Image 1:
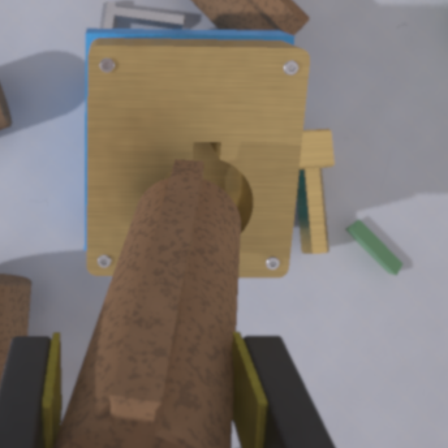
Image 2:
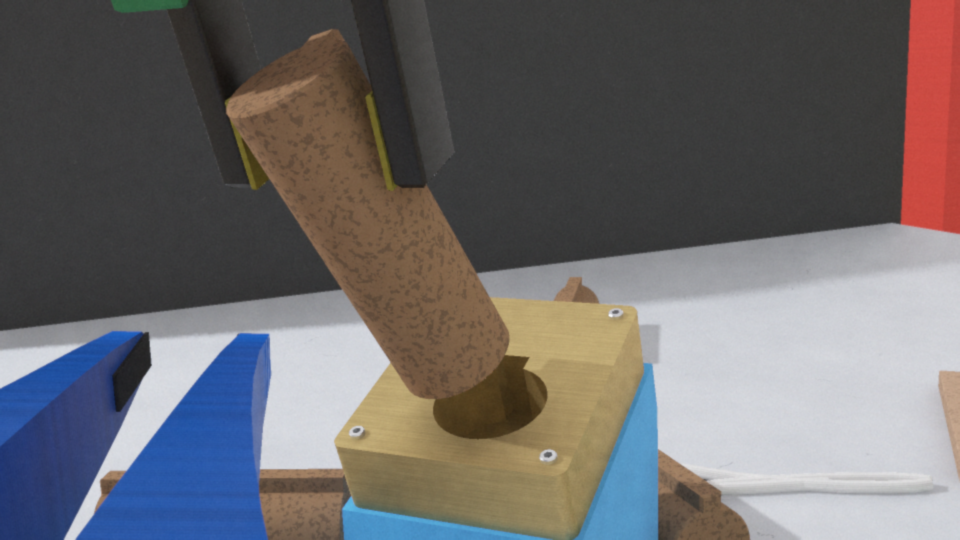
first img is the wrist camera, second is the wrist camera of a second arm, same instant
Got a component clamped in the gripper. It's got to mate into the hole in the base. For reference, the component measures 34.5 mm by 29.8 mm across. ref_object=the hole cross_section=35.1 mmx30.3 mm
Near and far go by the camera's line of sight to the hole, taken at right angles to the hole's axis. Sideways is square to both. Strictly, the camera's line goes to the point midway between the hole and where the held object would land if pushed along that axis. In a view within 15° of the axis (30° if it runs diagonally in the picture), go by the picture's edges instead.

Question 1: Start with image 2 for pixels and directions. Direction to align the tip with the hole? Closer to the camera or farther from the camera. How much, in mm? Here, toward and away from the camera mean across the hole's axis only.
3 mm closer

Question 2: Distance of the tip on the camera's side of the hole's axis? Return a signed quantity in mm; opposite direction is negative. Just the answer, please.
-3

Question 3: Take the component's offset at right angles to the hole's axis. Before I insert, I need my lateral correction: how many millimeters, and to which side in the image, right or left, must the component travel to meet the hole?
6 mm, right

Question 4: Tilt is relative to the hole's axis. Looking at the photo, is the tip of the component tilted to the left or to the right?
To the right.

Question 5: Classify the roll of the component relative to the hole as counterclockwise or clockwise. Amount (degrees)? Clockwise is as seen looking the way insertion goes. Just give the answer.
1 degree counterclockwise

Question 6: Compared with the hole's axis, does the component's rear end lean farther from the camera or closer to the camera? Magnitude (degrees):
2 degrees closer
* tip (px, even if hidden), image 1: (187, 221)
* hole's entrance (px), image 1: (203, 205)
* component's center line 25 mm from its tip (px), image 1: (177, 273)
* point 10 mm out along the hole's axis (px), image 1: (208, 218)
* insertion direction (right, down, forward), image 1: [0.00, -0.27, 0.96]
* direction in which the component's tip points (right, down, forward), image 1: [0.21, -0.40, 0.89]
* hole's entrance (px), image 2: (489, 400)
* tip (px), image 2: (457, 358)
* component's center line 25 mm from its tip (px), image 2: (413, 286)
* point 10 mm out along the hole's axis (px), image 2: (483, 369)
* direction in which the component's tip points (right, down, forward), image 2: [0.42, 0.75, 0.51]
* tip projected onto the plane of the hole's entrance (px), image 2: (466, 398)
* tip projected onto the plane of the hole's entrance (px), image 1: (181, 205)
